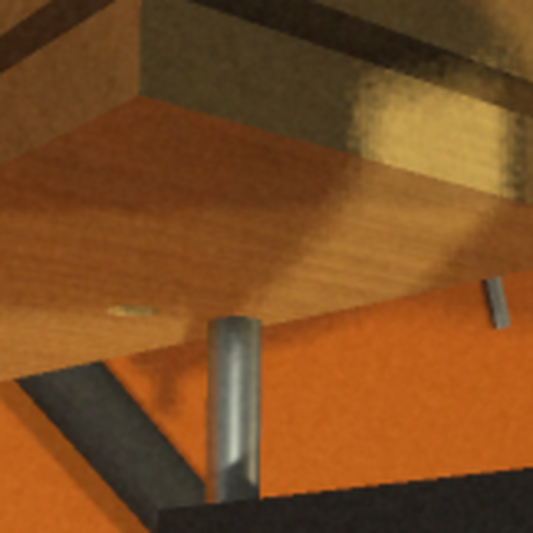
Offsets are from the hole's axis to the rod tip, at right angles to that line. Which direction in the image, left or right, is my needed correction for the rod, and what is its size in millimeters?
Left, 11.2 mm

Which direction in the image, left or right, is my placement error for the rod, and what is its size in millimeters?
Right, 11.2 mm

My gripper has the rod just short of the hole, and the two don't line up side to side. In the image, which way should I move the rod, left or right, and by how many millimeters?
Left, 11.2 mm

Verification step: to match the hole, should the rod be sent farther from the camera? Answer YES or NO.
YES

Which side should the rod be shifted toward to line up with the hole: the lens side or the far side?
the far side

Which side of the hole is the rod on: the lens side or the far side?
the lens side
